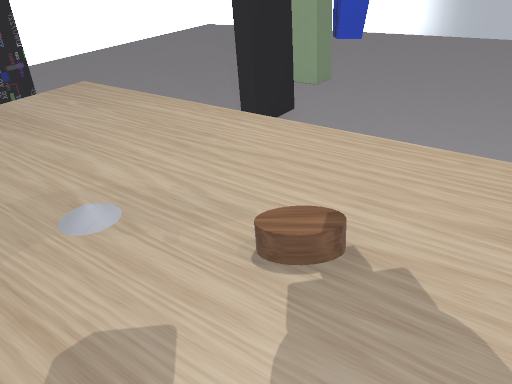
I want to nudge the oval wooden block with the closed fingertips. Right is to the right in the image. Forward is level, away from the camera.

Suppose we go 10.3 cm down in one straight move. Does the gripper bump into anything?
No.
